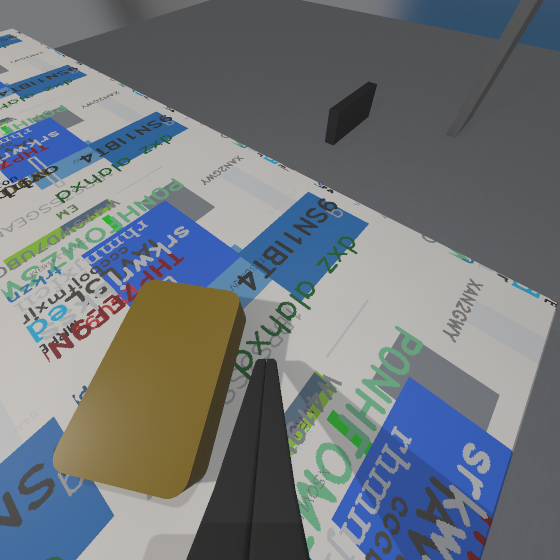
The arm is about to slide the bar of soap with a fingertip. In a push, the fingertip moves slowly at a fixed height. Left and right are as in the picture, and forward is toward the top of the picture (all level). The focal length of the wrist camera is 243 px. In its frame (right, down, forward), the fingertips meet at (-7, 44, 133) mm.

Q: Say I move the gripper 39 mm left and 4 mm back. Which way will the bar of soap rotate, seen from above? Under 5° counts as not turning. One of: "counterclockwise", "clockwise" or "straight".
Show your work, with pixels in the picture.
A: The push goes from (266, 361) to (193, 368).
In the picture, it goes mostly left.
The center of mass is at (171, 371).
The push's line passes through the center of mass.
Pushing left, through the center of mass, slides it with almost no turn.
Answer: straight

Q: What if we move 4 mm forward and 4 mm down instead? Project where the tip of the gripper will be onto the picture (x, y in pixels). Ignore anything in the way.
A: (267, 354)
